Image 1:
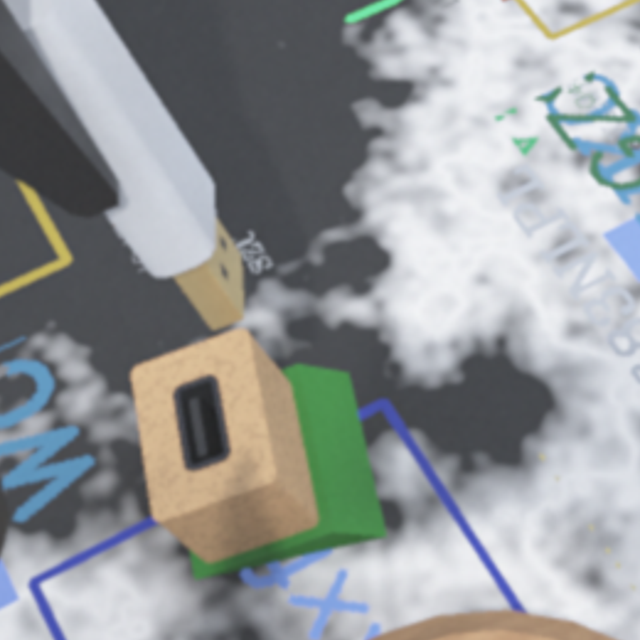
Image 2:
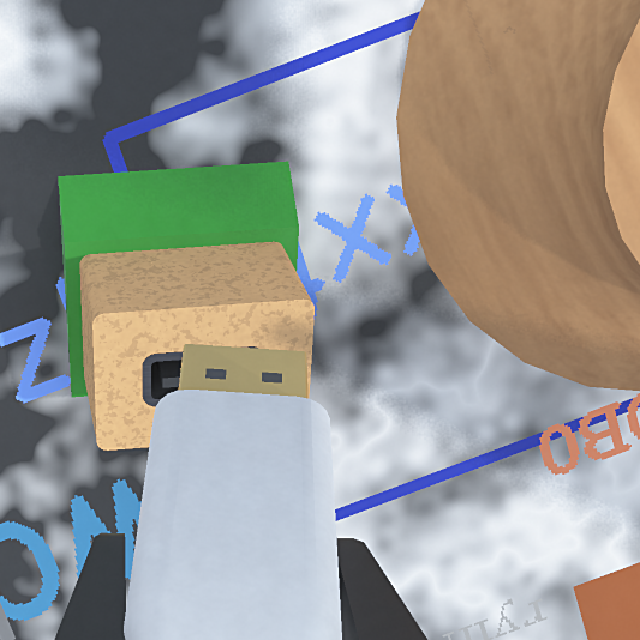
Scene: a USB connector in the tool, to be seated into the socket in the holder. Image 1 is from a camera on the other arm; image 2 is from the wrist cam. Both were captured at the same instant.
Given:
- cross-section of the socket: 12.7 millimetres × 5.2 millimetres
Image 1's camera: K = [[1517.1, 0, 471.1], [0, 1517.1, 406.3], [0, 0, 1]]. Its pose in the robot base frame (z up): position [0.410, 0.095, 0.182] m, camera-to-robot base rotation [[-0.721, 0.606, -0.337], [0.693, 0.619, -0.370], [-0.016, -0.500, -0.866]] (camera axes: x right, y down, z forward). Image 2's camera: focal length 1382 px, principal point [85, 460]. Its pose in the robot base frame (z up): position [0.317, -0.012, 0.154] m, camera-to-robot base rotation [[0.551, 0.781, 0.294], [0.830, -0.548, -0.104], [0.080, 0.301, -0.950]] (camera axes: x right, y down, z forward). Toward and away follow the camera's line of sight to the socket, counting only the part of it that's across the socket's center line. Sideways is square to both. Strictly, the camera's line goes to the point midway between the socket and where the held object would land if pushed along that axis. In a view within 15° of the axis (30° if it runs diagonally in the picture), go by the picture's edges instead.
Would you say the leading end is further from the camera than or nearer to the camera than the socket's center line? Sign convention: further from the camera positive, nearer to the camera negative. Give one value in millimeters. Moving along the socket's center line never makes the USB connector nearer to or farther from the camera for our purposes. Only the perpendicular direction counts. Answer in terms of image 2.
-14.9

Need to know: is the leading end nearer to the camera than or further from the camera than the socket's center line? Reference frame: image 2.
nearer

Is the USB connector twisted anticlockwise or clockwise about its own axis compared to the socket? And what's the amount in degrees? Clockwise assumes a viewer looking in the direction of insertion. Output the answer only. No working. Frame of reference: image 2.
2.4 deg clockwise

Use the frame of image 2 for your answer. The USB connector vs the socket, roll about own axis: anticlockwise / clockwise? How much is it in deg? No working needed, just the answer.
2.4 deg clockwise

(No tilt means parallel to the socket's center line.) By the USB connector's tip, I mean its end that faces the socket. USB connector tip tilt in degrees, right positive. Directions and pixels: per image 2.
11.8

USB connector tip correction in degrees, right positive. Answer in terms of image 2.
-11.8
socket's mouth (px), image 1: [201, 422]
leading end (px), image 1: [227, 292]
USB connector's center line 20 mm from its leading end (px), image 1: [151, 183]
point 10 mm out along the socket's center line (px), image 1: [171, 391]
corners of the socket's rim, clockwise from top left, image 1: [178, 391], [211, 379], [224, 454], [191, 466]
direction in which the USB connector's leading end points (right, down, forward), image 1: [0.33, 0.59, 0.74]
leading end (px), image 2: [243, 366]
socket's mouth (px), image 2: [203, 376]
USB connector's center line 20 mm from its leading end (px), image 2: [238, 481]
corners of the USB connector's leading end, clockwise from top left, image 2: [183, 342], [307, 350], [302, 389], [181, 381]
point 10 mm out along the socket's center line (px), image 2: [217, 418]
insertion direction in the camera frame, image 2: [-0.09, -0.53, 0.84]
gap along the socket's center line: 26.1 mm
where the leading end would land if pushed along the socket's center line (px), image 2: [200, 258]
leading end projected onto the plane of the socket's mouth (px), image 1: [300, 383]

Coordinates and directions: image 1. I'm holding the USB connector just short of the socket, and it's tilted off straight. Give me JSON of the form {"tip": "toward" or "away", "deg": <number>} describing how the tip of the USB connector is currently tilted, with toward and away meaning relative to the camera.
{"tip": "toward", "deg": 11.4}

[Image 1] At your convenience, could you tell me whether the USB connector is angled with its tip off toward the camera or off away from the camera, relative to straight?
Toward
